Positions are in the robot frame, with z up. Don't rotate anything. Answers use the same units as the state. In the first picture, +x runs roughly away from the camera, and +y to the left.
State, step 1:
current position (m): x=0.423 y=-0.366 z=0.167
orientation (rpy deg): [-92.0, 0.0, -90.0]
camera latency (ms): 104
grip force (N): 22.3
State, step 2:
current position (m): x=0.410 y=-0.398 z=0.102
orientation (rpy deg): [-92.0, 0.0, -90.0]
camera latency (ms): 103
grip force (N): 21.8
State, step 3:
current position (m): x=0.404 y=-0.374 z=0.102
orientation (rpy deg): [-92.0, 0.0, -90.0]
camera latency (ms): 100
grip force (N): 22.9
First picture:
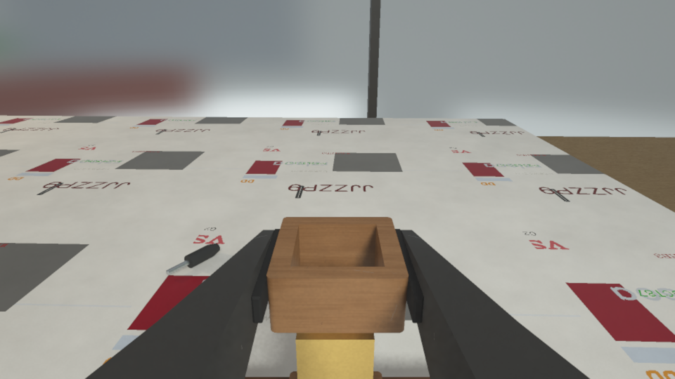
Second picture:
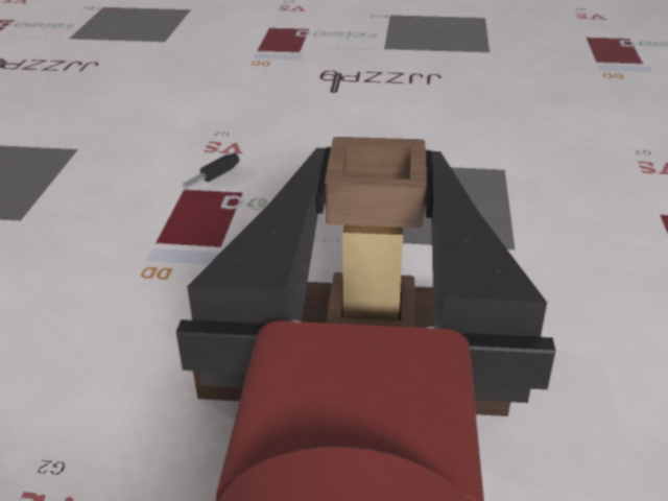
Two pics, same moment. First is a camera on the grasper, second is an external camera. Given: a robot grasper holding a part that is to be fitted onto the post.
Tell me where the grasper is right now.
x=0.404 y=-0.374 z=0.102

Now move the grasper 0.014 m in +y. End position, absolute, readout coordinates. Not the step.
x=0.404 y=-0.360 z=0.102

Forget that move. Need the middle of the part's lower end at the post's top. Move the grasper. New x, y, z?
x=0.404 y=-0.373 z=0.094
